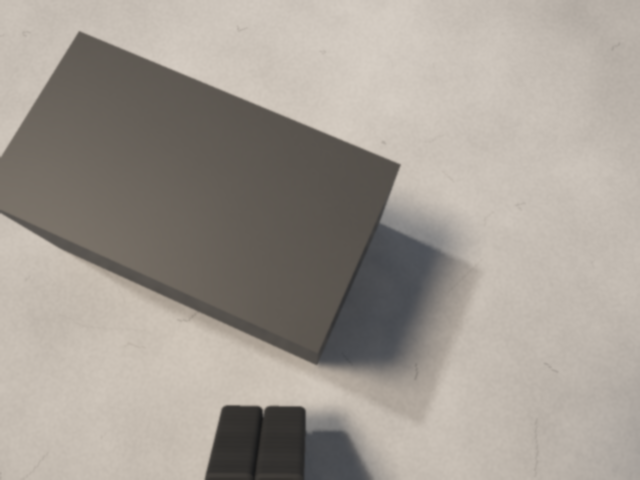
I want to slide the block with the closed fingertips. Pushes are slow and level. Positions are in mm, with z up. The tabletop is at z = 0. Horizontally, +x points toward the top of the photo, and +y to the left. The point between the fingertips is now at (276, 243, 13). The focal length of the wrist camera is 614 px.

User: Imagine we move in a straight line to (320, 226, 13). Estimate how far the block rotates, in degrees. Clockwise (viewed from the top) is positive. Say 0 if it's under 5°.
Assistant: -42
